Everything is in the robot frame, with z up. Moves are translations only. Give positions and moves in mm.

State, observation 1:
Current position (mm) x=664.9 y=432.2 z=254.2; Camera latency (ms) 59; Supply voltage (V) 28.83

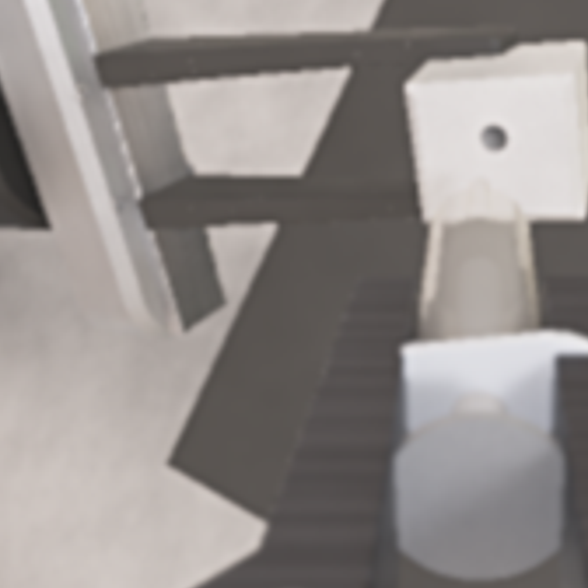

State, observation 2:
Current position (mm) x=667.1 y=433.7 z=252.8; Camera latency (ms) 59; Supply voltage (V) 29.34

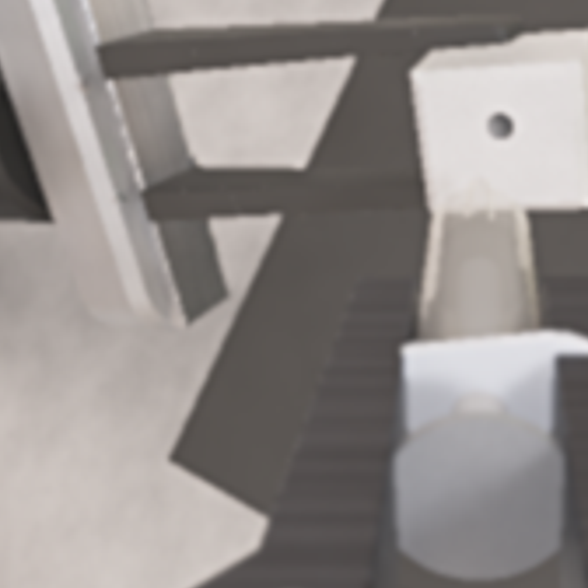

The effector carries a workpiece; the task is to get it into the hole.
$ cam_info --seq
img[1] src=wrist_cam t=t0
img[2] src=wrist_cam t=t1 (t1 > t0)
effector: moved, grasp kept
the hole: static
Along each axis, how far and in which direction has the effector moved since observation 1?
x=2.2 y=1.5 z=-1.4

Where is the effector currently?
x=667.1 y=433.7 z=252.8
